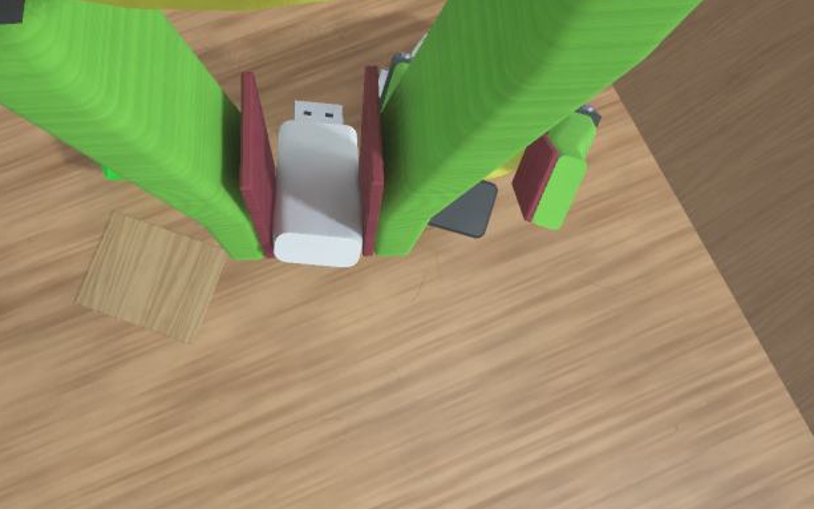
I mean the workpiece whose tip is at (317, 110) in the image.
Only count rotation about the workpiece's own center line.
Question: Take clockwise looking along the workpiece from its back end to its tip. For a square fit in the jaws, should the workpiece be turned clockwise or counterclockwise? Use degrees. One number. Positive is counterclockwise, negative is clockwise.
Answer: 9
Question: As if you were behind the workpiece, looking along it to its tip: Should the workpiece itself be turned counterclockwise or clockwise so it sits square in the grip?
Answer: counterclockwise
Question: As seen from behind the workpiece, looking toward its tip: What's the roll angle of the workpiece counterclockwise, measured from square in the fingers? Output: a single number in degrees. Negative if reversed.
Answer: -9
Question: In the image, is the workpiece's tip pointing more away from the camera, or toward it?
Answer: away
